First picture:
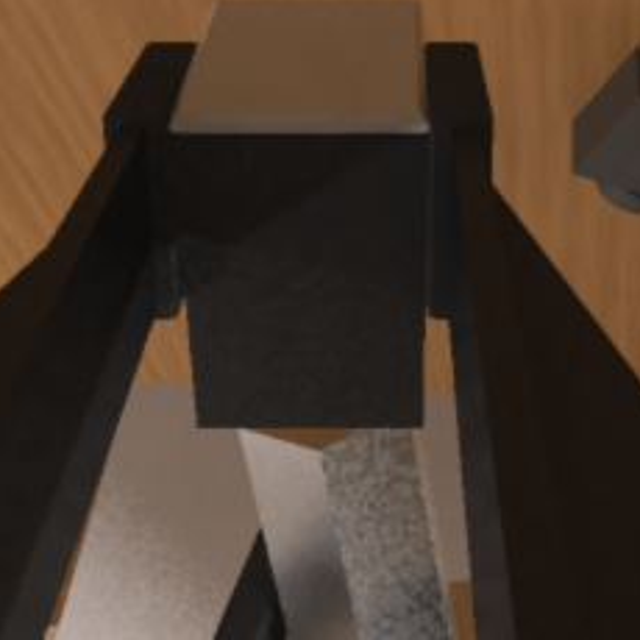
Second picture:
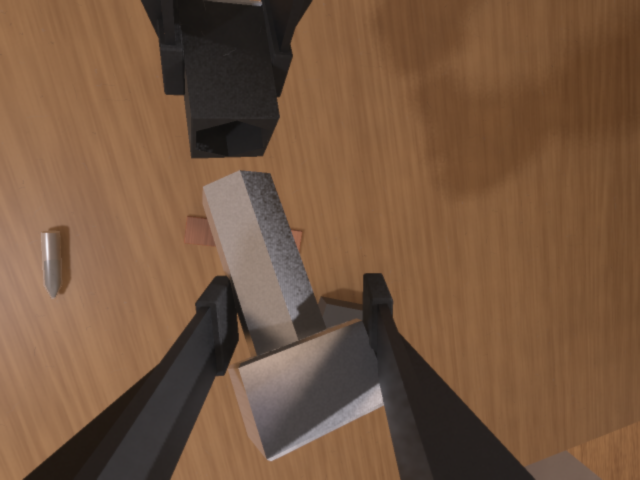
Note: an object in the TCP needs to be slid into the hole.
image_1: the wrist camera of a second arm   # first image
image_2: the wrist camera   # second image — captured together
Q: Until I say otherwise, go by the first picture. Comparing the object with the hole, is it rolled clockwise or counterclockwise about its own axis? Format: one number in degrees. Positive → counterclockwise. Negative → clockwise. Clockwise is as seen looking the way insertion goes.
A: 0
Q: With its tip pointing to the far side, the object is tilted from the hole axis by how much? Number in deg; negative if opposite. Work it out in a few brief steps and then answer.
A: Tip at (324, 384)
30 mm back along its center line: (361, 558)
If it were straight, that would be at (329, 541)
The difference has a component of 21.9 px to the near side
At about 6.03 px/mm, that's 21.9 / 6.03 = 3.6 mm
Its back end leans asin(3.6 / 30) = 7° that way, so its tip points to the far side
So: 7
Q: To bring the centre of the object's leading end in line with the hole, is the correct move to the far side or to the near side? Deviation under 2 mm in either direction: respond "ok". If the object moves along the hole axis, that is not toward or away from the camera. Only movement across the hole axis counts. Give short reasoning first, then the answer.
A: The first picture: tip at (324, 384), hole at (318, 341)
The second picture: tip at (235, 188), hole at (232, 140)
Let g be the gap along the axis, d the offset away from the first picture's camera, and s the offset to the right in the first picture
s ≈ 0.7 mm
In the first picture it looks 5.7 mm out along the axis: 0.75 g - 0.66 d = 5.7
In the second picture it looks 15.6 mm out along the axis: 0.91 g + 0.41 d + 0.1 s = 15.6
Solving: g = 13.9 mm, d = 7.1 mm
So: Near side
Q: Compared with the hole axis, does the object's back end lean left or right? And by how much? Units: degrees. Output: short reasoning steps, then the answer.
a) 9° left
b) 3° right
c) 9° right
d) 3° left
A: Tip at (324, 384)
30 mm back along its center line: (361, 558)
If it were straight, that would be at (329, 541)
The difference has a component of 31.3 px right
At about 6.87 px/mm, that's 31.3 / 6.87 = 4.6 mm
Its back end leans asin(4.6 / 30) = 9° that way, so its tip points left
So: c
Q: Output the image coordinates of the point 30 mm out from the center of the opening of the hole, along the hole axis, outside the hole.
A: (323, 514)
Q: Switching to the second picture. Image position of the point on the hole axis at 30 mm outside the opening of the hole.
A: (244, 229)
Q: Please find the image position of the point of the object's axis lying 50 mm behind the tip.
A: (284, 331)
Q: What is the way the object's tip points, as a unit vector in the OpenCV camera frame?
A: [-0.34, -0.92, 0.20]
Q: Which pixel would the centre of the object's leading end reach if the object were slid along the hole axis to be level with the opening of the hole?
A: (230, 149)
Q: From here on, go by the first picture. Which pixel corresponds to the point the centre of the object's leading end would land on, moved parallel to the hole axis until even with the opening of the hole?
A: (322, 302)
